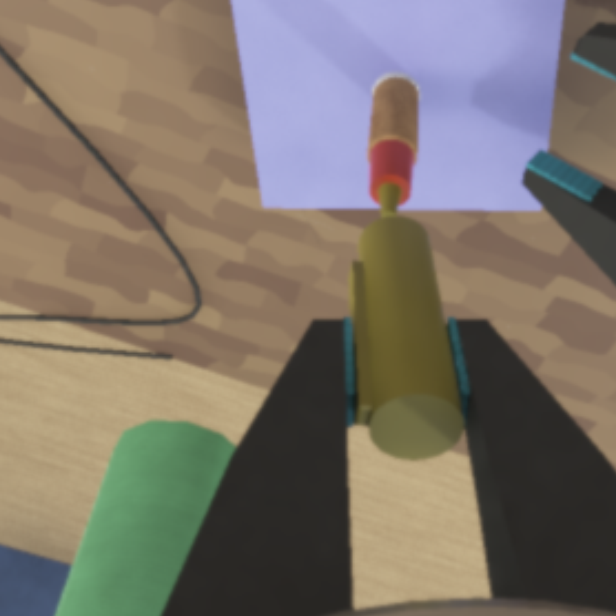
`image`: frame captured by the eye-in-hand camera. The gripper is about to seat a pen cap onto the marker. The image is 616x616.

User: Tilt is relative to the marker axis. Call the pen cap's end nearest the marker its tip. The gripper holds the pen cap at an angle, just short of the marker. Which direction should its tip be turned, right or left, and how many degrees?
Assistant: Right, 6 degrees

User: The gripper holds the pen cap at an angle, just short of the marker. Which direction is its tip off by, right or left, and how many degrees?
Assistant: Left, 6 degrees

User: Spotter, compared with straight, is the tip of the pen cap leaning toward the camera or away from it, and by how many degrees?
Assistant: Away from the camera, 6°

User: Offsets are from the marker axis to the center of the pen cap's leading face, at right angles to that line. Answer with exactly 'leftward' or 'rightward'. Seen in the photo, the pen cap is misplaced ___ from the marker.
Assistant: rightward
